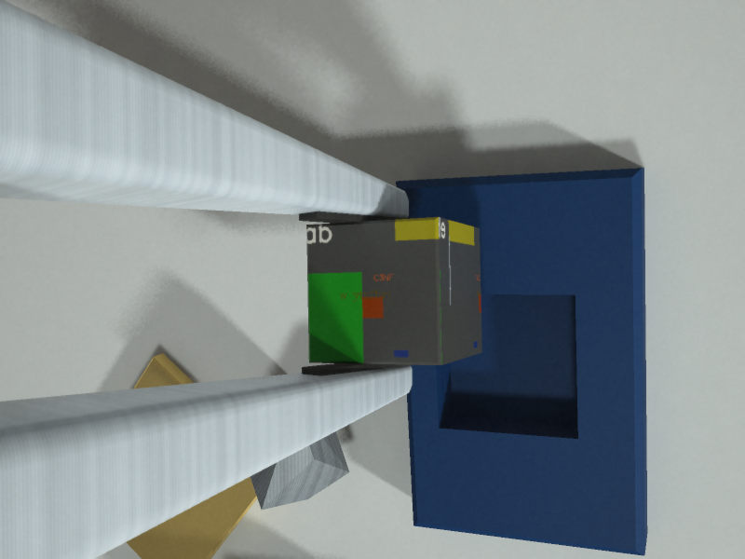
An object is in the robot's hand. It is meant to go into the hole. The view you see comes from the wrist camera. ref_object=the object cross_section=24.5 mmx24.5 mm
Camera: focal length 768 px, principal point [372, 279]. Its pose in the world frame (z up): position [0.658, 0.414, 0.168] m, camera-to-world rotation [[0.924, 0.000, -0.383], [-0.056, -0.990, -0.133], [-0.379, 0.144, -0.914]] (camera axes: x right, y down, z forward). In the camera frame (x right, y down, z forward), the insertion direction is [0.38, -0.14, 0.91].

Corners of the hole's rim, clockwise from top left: [432, 294], [575, 295], [578, 438], [438, 428]
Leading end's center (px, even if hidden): [422, 291]
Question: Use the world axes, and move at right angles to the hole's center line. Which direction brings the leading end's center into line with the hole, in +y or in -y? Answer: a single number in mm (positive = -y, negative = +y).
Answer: 17.1
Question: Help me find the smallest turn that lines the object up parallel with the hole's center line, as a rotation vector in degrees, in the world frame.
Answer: [9, 0, 0]
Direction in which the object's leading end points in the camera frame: [0.38, 0.01, 0.92]
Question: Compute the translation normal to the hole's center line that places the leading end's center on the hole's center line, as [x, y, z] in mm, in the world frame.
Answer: [14.1, -17.1, 0.0]
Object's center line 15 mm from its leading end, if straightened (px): [397, 304]
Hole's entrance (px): [503, 364]
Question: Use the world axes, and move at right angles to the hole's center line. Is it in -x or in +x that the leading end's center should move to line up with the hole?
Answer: +x
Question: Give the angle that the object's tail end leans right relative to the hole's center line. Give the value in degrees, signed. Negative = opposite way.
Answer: -0.5
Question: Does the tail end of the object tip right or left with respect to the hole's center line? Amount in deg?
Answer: 0.5 degrees left
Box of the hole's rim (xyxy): [432, 294, 578, 438]
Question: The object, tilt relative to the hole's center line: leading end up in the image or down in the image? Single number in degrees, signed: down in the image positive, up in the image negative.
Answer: 8.8
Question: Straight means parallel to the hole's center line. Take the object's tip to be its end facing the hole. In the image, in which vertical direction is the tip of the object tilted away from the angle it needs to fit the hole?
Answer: Down
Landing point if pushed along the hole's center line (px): [436, 284]
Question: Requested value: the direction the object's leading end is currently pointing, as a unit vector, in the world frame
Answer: [0.00, -0.15, -0.99]
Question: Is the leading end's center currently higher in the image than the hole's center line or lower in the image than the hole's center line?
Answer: Higher
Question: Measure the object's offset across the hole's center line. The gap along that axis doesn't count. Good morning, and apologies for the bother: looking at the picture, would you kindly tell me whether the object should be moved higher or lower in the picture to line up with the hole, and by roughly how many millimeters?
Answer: Lower, by 16.2 mm
